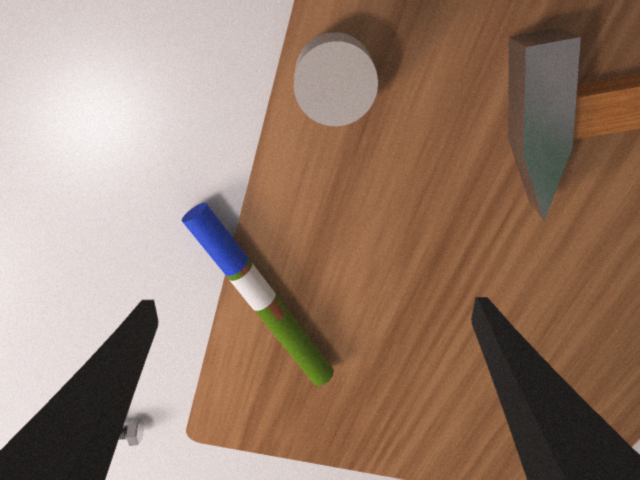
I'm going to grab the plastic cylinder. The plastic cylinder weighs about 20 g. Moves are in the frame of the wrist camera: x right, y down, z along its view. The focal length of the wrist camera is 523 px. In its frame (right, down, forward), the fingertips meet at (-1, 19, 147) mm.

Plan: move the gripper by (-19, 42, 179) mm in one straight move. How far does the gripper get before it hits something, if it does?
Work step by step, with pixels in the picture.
Path of the gripper's tip: (315, 309) to (287, 339)
Height above the table: 138 mm to 8 mm
Nothing is in the way.
Answer: All the way

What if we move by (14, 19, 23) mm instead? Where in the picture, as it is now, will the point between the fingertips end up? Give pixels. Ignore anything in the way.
(360, 358)

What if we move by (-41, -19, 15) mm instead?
(184, 240)

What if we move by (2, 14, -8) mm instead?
(323, 365)

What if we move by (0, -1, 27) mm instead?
(315, 294)
